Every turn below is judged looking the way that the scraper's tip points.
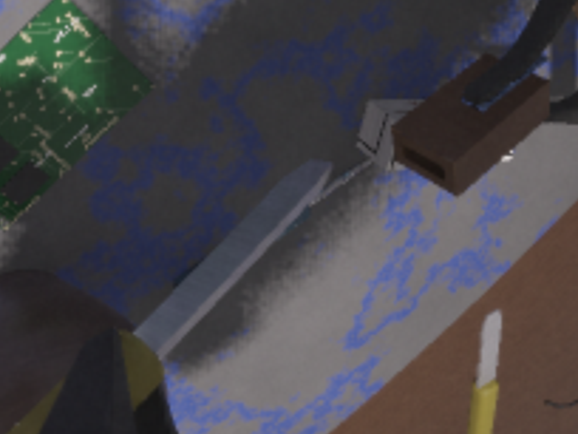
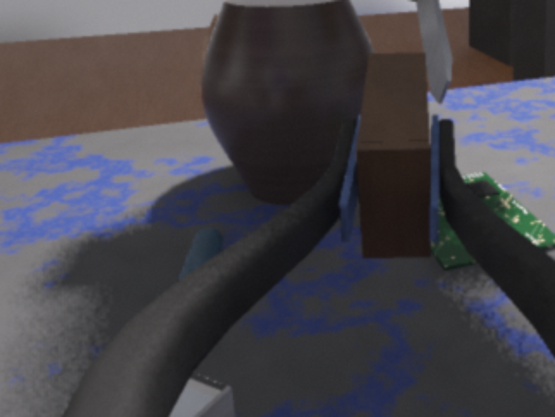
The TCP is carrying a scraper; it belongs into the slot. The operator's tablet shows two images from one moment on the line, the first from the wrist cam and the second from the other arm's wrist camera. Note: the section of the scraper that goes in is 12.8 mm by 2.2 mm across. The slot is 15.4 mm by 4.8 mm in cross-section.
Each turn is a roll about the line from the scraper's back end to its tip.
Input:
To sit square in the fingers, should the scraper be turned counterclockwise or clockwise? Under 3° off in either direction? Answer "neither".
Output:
neither
